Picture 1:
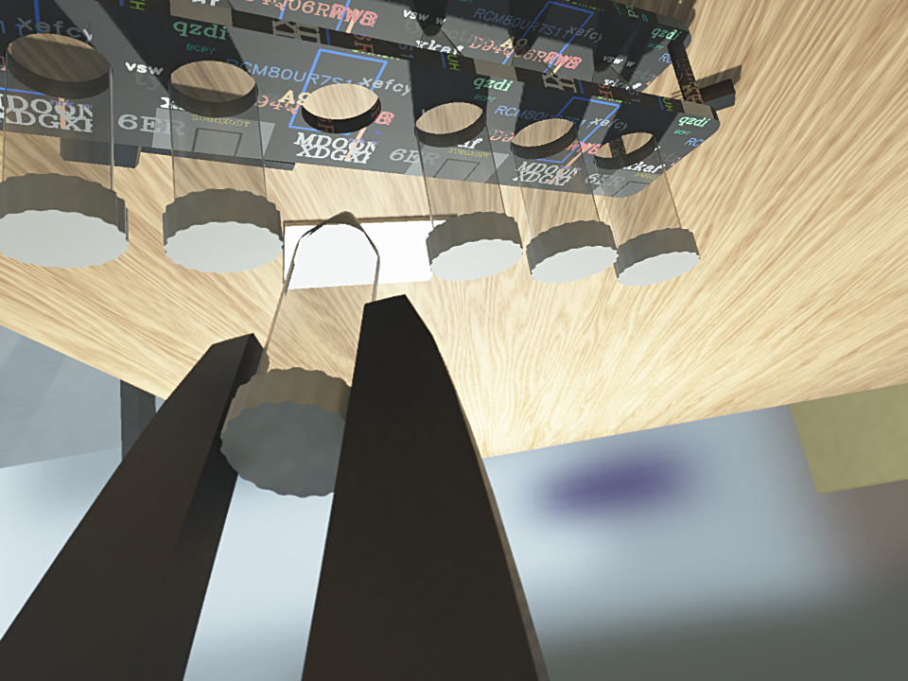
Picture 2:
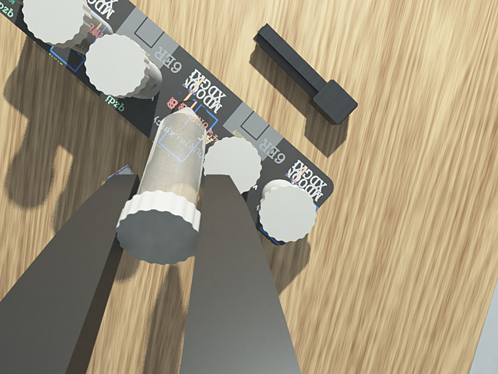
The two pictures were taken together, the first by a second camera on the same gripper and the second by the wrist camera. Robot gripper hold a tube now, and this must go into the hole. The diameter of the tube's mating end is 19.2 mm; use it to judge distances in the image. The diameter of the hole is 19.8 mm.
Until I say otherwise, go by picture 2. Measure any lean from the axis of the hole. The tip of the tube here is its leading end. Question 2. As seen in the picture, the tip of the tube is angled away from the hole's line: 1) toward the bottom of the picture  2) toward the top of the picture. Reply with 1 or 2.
2

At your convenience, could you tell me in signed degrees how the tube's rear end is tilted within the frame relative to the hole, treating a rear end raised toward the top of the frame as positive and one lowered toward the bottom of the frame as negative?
-33°

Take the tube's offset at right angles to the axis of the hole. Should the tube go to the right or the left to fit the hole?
It should go to the left.

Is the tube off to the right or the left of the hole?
It's off to the right.

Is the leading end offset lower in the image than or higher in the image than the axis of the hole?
higher

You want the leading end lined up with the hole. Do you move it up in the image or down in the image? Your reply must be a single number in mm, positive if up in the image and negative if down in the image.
-2.4

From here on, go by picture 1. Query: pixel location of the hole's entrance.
[341, 110]

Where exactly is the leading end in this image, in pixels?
[346, 219]

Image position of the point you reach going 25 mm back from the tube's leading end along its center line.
[333, 281]

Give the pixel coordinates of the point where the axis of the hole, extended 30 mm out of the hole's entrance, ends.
[356, 217]

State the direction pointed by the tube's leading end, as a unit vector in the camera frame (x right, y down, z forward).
[0.00, -0.65, 0.76]

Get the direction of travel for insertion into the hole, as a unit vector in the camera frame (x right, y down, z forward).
[-0.16, -0.94, 0.30]

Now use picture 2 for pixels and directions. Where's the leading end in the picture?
[187, 112]

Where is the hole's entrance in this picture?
[189, 120]

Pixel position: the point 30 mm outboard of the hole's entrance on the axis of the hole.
[179, 117]

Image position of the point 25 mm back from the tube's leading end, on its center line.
[180, 145]

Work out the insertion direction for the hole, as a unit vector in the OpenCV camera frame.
[0.00, -0.13, 0.99]

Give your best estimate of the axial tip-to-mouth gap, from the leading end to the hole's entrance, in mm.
28.5

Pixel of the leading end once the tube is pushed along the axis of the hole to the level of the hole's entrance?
[196, 115]

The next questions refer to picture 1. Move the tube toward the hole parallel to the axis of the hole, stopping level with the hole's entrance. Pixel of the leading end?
[332, 119]

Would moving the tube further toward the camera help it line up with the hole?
Yes

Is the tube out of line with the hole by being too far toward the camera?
No
